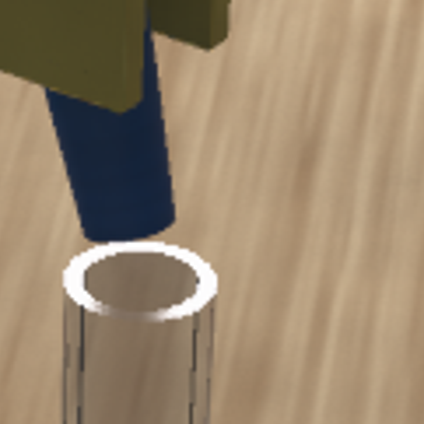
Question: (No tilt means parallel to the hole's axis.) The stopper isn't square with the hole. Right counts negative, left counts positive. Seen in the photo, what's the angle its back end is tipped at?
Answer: 12.3°
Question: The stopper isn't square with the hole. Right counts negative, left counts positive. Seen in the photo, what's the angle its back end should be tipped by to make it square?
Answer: -12.3°
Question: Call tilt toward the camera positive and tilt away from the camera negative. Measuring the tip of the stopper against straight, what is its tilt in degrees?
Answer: +10.0°
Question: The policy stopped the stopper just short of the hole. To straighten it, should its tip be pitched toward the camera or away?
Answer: Its tip should be pitched away from the camera.
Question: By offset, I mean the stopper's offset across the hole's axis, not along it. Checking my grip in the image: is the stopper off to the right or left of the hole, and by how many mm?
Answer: Left, 2 mm
